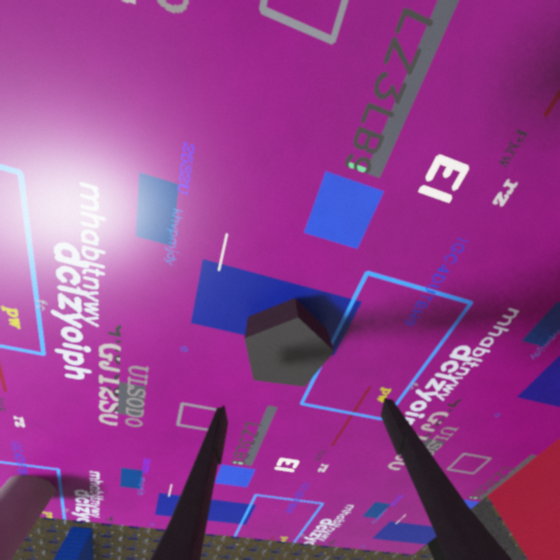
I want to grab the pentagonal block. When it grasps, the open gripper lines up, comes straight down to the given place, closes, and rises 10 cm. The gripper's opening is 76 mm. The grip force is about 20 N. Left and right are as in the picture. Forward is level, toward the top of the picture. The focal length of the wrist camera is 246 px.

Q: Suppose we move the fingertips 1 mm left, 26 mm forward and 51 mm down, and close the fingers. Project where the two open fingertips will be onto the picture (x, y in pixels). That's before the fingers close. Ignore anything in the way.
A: (235, 312) and (355, 306)

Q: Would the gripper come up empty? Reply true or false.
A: true

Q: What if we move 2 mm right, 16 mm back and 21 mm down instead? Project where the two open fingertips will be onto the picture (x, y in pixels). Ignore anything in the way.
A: (239, 399) and (367, 393)

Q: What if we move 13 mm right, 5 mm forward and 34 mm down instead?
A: (257, 356) and (382, 350)
